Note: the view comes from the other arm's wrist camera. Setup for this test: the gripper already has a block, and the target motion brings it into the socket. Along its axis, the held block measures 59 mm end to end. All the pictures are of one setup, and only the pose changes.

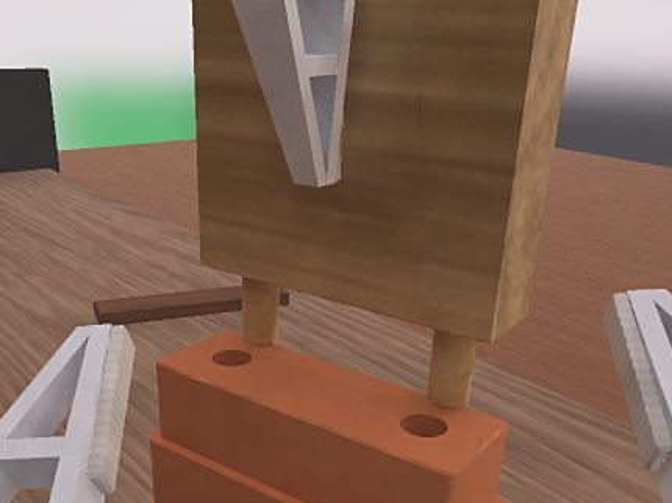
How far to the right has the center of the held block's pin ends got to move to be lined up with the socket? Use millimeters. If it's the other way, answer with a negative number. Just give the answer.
-4.2
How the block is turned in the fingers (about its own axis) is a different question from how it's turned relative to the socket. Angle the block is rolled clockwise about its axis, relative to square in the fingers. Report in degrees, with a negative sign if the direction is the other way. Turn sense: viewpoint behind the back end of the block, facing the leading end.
0
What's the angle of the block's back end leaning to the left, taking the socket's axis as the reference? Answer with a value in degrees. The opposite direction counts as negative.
0
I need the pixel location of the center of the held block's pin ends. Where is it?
(346, 368)
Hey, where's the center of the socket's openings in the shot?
(320, 388)

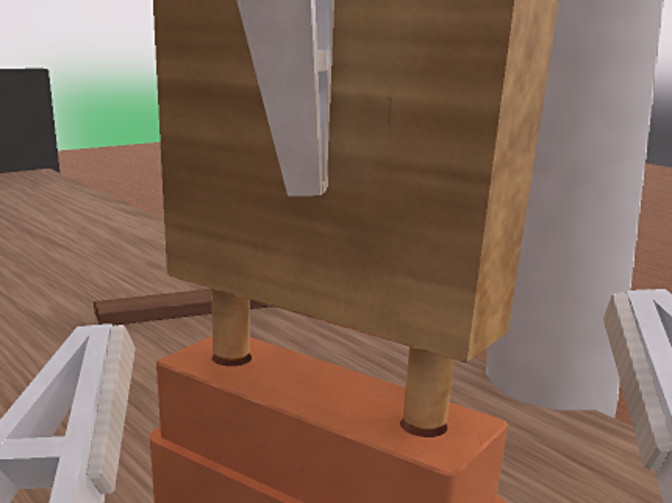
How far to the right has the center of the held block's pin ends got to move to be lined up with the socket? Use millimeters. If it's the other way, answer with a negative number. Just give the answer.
0.0
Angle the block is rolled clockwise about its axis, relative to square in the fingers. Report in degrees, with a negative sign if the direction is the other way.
25
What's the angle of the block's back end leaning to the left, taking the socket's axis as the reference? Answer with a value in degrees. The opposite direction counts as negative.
0
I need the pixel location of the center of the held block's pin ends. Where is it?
(320, 384)
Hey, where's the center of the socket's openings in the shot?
(320, 388)

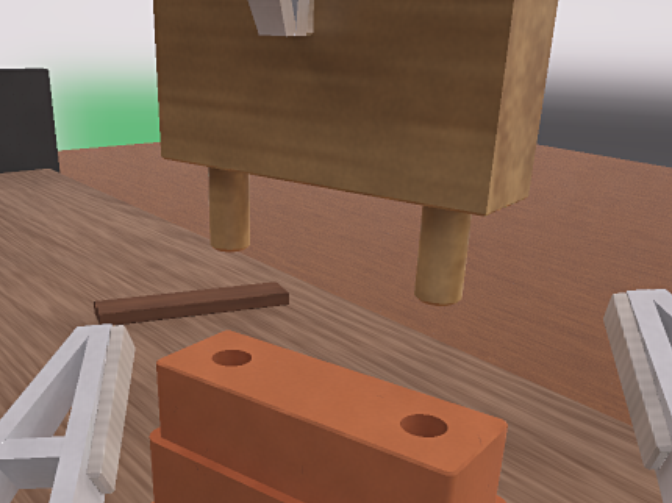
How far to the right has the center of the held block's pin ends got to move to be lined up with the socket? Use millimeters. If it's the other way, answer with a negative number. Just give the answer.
0.0
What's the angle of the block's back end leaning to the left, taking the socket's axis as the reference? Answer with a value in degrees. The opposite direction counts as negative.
0
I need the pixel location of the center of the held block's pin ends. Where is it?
(324, 271)
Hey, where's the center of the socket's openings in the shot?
(320, 388)

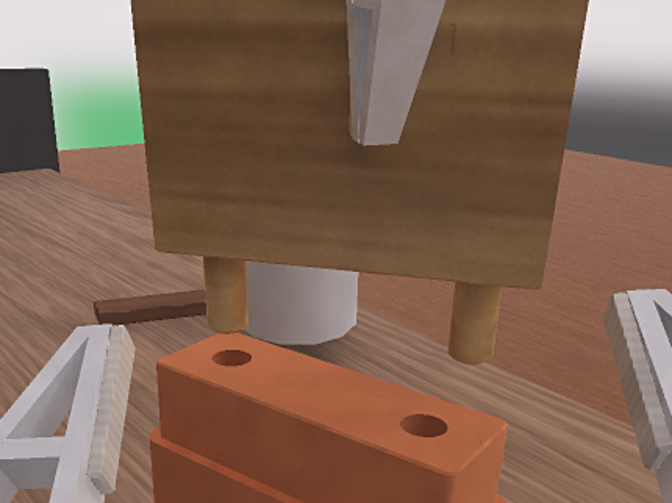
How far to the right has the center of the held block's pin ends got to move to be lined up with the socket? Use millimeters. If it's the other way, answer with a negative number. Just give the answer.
-3.5
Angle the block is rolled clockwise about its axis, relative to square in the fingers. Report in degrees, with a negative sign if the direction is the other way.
31
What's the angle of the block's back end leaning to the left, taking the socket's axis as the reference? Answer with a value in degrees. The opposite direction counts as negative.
1
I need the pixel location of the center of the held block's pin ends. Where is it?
(344, 340)
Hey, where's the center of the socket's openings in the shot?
(320, 388)

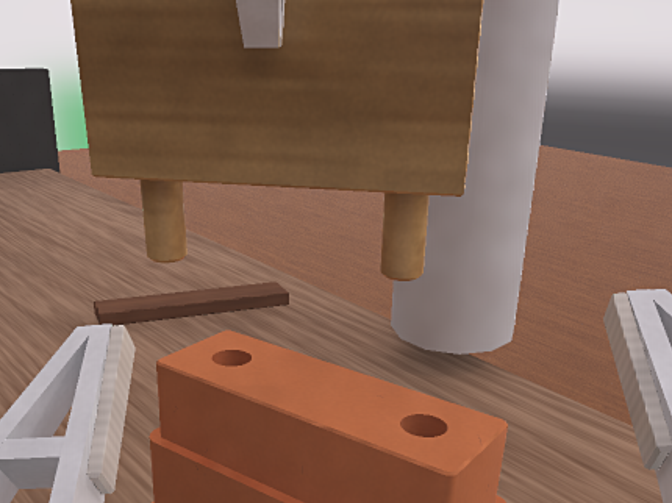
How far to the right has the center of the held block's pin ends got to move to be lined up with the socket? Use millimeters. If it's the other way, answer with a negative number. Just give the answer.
6.8
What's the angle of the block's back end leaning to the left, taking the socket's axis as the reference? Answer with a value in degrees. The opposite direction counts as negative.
1
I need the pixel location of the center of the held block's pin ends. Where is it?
(280, 266)
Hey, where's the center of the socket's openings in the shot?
(320, 388)

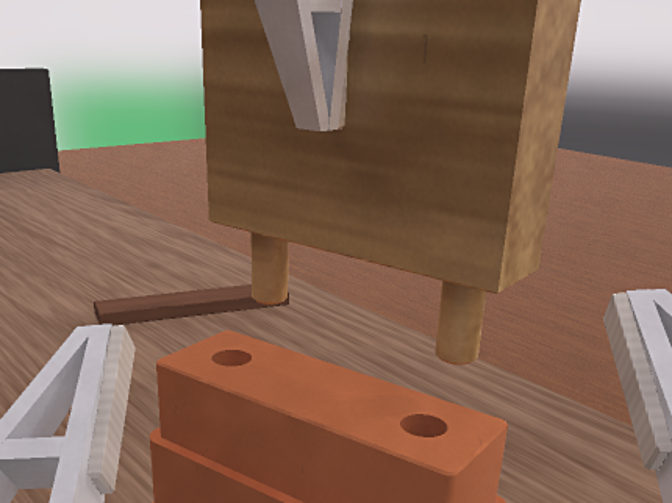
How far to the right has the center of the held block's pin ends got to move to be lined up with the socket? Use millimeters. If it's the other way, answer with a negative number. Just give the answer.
-5.3
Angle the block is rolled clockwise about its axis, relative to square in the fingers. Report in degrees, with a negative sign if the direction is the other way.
0
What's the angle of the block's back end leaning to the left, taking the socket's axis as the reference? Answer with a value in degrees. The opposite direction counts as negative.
1
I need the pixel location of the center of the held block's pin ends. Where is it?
(355, 325)
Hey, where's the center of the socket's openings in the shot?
(320, 388)

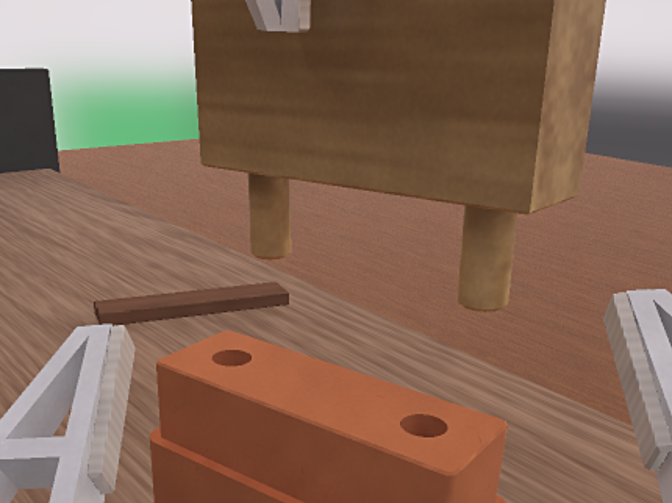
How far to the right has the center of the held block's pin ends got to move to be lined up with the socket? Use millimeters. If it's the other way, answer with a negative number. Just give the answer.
-6.1
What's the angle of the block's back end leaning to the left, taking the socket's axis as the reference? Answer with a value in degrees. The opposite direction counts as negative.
2
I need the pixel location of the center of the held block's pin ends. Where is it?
(365, 277)
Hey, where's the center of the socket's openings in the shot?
(320, 388)

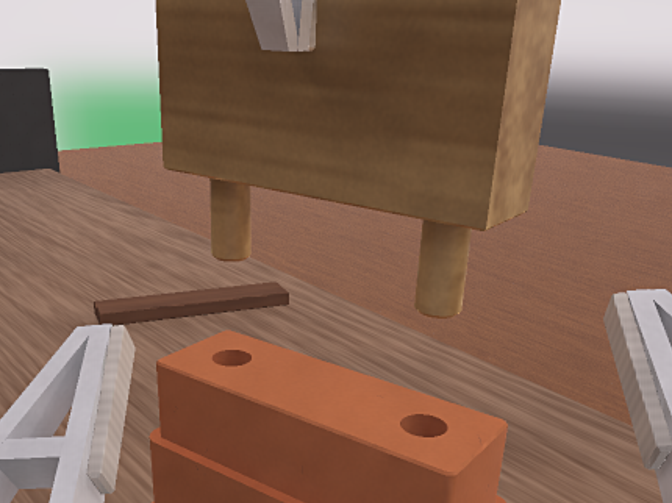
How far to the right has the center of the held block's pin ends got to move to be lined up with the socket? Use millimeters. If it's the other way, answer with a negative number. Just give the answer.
-0.2
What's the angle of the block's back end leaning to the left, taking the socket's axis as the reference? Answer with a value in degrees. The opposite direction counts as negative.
0
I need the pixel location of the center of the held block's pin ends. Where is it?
(325, 281)
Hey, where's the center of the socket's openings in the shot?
(320, 388)
